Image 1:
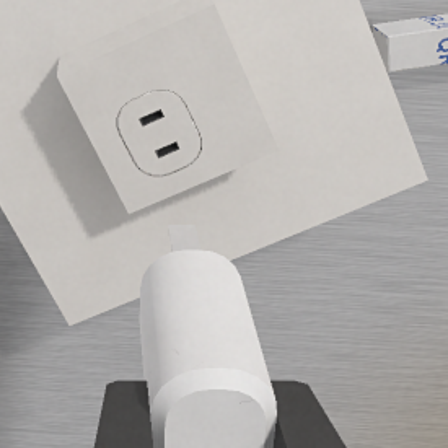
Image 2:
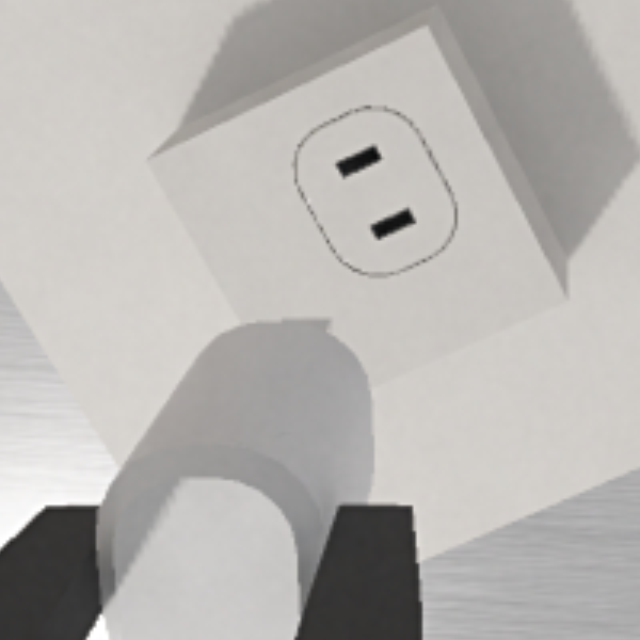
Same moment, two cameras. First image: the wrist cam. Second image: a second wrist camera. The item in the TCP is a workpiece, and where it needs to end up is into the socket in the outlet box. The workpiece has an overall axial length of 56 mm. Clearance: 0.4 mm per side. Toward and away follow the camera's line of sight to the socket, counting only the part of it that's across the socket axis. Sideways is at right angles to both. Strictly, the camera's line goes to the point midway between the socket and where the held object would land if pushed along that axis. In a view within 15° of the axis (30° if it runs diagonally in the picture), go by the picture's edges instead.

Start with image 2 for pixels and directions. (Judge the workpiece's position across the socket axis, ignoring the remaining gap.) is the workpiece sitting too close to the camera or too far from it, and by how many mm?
too far from the camera, 1.1 mm
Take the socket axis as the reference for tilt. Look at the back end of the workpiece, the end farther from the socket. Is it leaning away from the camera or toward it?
Toward it
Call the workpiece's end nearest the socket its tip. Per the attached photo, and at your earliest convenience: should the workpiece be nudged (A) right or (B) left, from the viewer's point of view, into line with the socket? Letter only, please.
B
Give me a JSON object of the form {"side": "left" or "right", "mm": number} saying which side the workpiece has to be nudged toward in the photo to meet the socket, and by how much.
{"side": "left", "mm": 1.4}
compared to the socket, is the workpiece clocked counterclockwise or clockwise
clockwise
